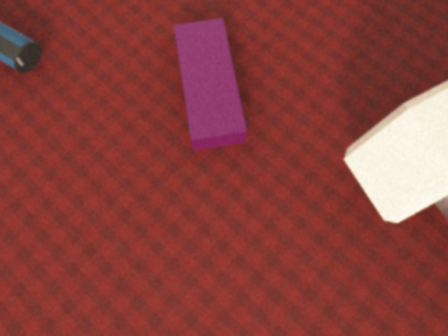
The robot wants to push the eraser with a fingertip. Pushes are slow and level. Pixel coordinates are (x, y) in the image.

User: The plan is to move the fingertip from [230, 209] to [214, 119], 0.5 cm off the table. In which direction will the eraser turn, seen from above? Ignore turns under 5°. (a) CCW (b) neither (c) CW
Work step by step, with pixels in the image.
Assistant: In the image, it goes mostly up.
The center of mass is at [208, 81].
The push's line passes through the center of mass.
Pushing up, through the center of mass, slides it with almost no turn.
Answer: b
